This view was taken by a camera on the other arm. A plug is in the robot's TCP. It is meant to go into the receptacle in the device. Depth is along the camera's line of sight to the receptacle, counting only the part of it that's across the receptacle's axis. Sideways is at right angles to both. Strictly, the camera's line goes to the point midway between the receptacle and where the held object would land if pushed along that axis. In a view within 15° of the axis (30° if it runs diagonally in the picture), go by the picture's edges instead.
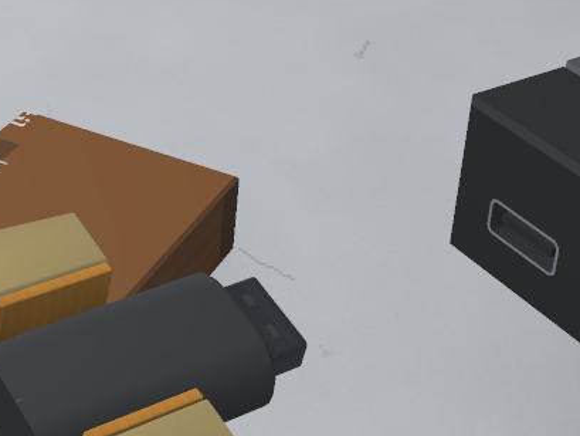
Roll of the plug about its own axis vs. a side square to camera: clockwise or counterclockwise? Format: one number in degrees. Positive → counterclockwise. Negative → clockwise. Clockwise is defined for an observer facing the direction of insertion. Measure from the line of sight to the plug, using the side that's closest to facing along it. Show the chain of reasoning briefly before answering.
Across its tip, its midline runs from (250, 286) to (305, 355)
Square to the camera, that would run from (260, 273) to (294, 368)
So it's rolled about 34° counterclockwise
Final answer: 34

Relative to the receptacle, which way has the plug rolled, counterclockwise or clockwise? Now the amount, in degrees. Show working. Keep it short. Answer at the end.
Across its tip, its midline runs from (250, 286) to (305, 355)
Matched to the receptacle, that would run from (249, 294) to (307, 347)
So it's rolled about 12° clockwise
Final answer: Clockwise, 12°

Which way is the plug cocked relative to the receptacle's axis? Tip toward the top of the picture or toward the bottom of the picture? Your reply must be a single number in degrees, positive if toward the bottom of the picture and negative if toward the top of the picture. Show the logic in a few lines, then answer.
Tip at (277, 320)
30 mm back along its center line: (61, 402)
If it were straight, that would be at (61, 402)
The difference has a component of 0.0 px toward the top of the picture
At about 9.23 px/mm, that's 0.0 / 9.23 = 0.0 mm
Its tail end leans asin(0.0 / 30) = 0° that way
Final answer: 0
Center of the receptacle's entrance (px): (522, 236)
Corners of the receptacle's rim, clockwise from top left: (493, 200), (557, 245), (551, 274), (489, 228)
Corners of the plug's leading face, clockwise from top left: (254, 273), (309, 343), (301, 368), (247, 298)
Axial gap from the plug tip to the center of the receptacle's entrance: 40.6 mm
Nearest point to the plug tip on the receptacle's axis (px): (282, 328)
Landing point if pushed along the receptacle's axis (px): (517, 229)
